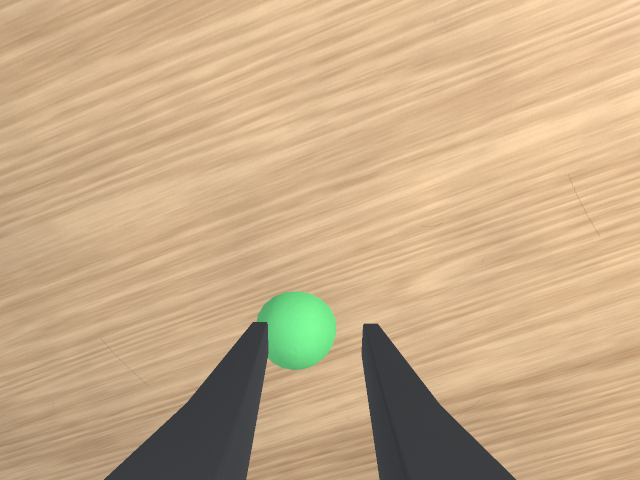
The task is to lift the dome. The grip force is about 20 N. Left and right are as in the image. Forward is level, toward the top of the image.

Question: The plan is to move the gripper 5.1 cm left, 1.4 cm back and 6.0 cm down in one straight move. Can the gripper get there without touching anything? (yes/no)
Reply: no
